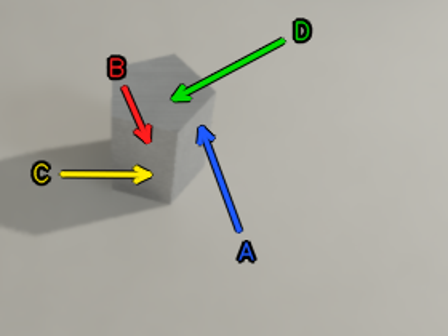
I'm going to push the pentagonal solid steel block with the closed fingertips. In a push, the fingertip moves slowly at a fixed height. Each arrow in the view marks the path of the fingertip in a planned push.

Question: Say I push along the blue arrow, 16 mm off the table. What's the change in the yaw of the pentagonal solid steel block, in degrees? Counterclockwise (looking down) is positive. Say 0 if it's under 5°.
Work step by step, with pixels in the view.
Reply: The push goes from (239, 230) to (201, 128).
In the view, it goes mostly up.
The center of mass is at (155, 131). Projected to the push's height, it's at (155, 137).
The push's line passes right of the center of mass.
Pushing up, right of the center of mass, turns it counterclockwise.
Answer: 21
